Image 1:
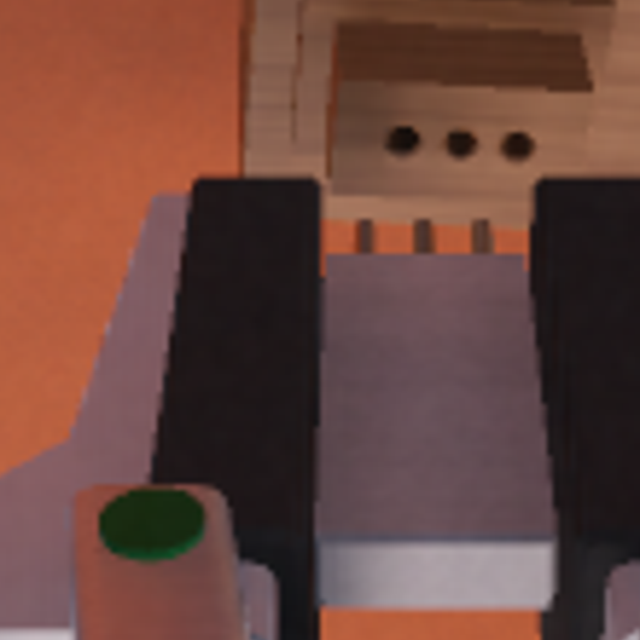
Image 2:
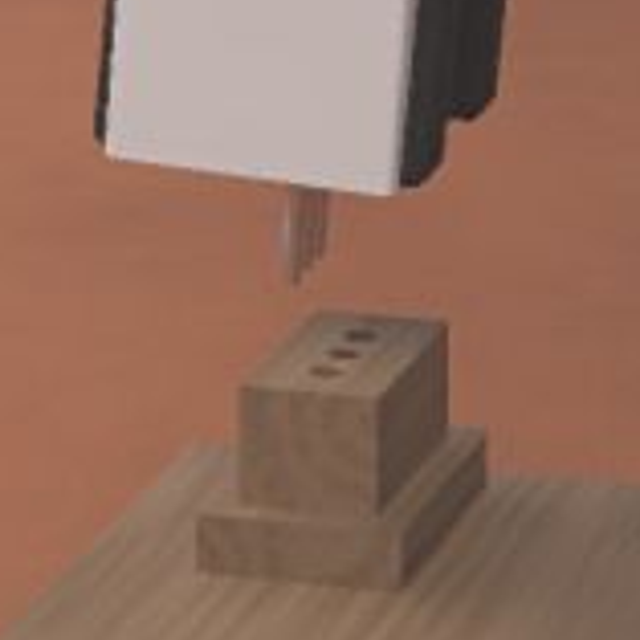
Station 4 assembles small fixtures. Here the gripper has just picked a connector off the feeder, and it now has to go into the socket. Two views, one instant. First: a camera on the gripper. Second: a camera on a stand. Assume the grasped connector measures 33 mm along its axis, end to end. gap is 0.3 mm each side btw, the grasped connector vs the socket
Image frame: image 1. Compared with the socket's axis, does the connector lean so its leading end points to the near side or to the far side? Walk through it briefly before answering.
If it were straight, the connector would be seen about 36° from end-on
It's seen about 30° from end-on
Its rear end leans 36 - 30 = 6° to the near side, so its leading end points to the far side
Answer: far side
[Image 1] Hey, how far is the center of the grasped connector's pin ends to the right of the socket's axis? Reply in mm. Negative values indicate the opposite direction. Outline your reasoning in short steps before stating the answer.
Leading end at (423, 228), socket at (460, 144)
Gap along the axis ≈ 4.3 mm
Pushed straight in, it lands at (418, 189)
Its miss has a component of 46.7 px left
Scale that way ≈ 16.29 px/mm
Offset = 46.7 / 16.29 = 2.9 mm
Answer: -2.9
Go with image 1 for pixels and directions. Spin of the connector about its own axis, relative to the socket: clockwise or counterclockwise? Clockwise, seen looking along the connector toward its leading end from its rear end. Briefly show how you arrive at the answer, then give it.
Across its leading end, its midline runs from (354, 228) to (491, 228)
Matched to the socket, that would run from (355, 223) to (491, 234)
So it's rolled about 5° counterclockwise
Answer: counterclockwise
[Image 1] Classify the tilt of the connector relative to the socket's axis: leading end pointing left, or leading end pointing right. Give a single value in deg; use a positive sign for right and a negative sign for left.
+2
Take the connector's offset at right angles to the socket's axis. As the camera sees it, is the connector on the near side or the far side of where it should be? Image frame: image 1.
the far side
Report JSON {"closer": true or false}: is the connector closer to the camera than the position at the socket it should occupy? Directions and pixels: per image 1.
{"closer": false}
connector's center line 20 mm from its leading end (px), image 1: (429, 419)
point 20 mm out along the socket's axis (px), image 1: (489, 347)
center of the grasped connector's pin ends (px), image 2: (301, 268)
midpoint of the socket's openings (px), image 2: (346, 352)
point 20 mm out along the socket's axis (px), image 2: (346, 24)
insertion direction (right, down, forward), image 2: [0.00, 0.99, 0.14]
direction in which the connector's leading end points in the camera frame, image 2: [-0.10, 0.99, 0.10]
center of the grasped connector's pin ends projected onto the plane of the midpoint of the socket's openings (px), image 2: (301, 336)
